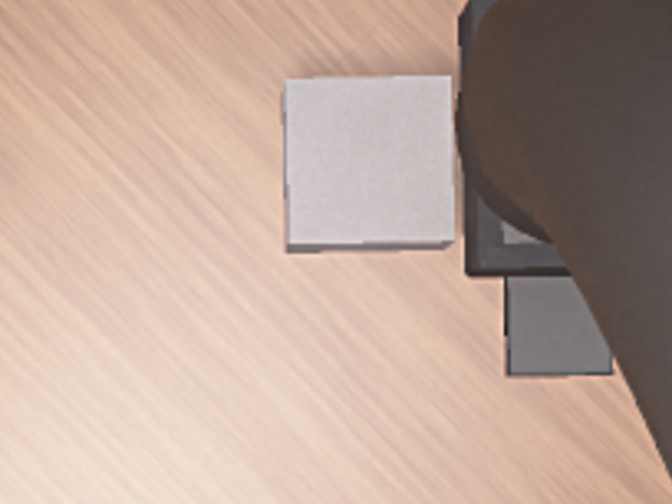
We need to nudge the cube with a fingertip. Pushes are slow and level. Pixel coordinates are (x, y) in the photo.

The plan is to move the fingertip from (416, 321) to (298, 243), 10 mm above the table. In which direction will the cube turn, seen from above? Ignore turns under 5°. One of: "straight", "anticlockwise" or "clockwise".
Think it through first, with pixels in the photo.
In the photo, it goes mostly left.
The center of mass is at (366, 166).
The push's line passes below the center of mass.
Pushing left, below the center of mass, turns it clockwise.
Answer: clockwise
